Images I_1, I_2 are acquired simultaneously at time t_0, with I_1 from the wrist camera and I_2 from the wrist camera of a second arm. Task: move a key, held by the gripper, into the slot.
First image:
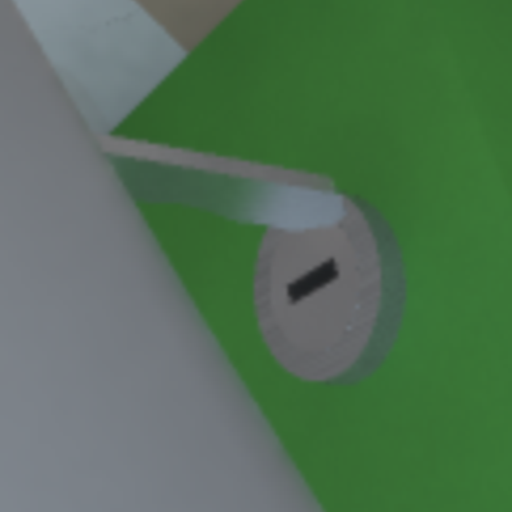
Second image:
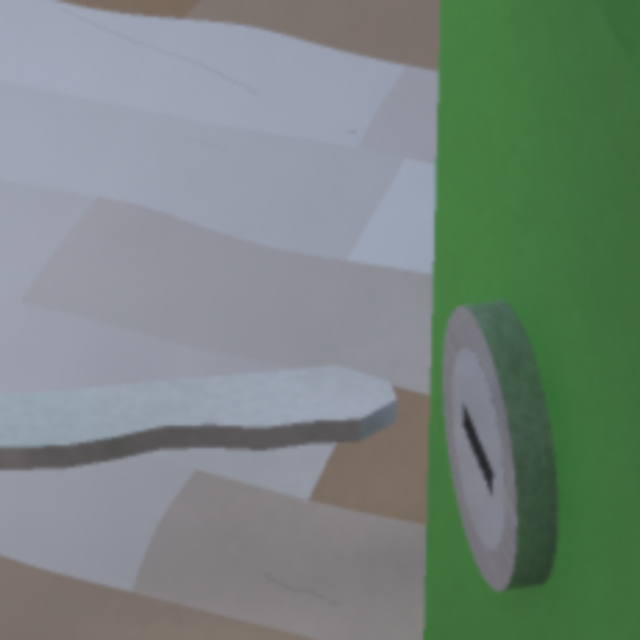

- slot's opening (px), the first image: [312, 281]
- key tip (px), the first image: [336, 210]
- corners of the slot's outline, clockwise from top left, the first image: [286, 286], [334, 256], [339, 276], [291, 305]
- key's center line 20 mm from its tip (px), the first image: [151, 177]
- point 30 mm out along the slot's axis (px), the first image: [40, 221]
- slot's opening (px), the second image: [478, 449]
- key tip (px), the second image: [392, 401]
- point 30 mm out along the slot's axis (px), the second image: [25, 513]
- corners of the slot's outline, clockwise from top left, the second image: [464, 400], [494, 472], [493, 498], [463, 426]
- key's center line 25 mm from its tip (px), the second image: [28, 434]
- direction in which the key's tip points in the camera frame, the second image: [0.99, -0.09, 0.14]
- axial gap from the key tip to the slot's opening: 3.5 mm
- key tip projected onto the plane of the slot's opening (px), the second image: [442, 394]
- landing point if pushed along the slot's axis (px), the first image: [367, 218]

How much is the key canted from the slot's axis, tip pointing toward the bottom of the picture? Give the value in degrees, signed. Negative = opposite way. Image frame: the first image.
-3

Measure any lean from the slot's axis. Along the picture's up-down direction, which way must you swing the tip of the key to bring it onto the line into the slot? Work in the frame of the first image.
Downward

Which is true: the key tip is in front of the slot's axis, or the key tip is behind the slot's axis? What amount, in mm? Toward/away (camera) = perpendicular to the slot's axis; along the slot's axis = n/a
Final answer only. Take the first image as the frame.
in front, 6.5 mm

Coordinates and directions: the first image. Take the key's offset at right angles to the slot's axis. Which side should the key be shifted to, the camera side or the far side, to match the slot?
The far side, 6.5 mm.

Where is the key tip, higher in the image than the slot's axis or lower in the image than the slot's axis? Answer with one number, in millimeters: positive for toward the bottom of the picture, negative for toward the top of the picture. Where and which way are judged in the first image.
-7.2

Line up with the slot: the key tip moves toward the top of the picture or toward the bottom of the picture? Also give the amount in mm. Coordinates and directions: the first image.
down, 7.2 mm

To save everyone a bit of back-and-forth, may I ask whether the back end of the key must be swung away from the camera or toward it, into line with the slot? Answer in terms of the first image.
Away

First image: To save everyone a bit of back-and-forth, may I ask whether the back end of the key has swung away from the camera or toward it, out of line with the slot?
Toward
